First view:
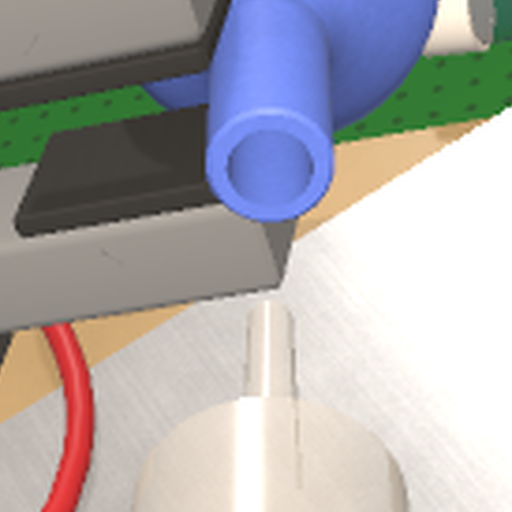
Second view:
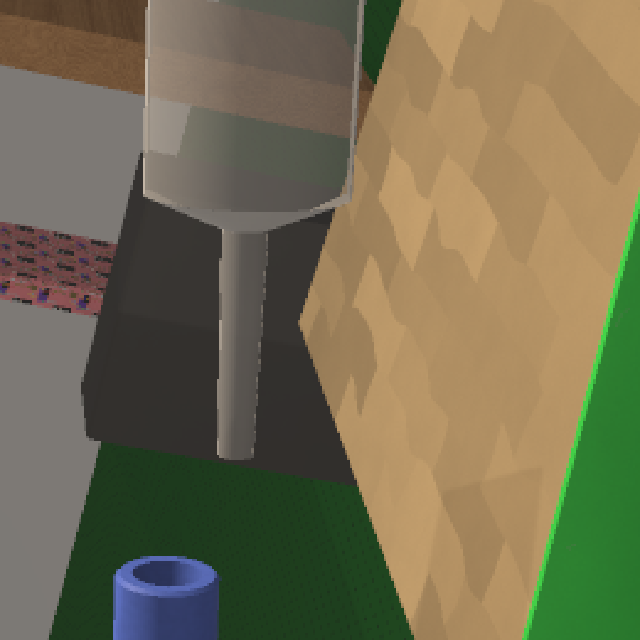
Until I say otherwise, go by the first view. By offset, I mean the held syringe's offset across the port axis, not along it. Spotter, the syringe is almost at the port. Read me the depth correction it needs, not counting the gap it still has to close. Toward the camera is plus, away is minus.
+6.1 mm

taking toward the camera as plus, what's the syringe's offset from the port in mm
-6.1 mm

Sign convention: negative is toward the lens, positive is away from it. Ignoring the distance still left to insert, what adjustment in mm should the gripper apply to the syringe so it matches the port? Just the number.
-6.1
